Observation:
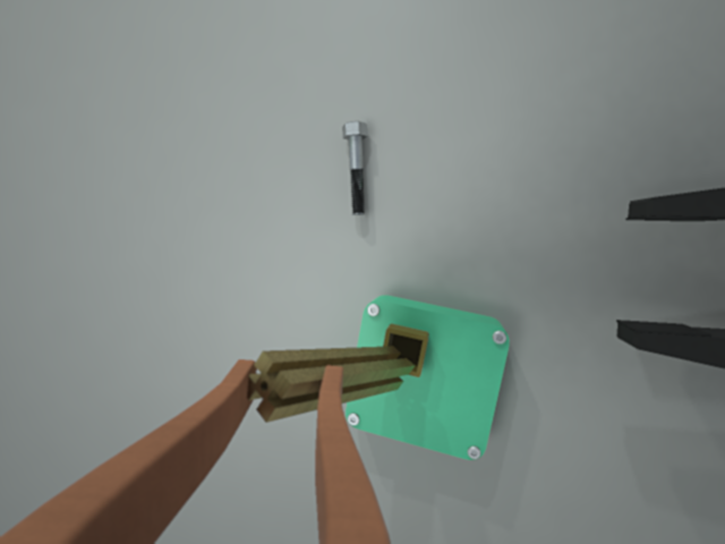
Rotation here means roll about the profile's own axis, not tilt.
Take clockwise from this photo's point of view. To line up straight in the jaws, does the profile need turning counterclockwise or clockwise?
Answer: Counterclockwise
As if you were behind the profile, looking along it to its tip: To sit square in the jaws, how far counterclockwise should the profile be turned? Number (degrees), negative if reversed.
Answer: 33
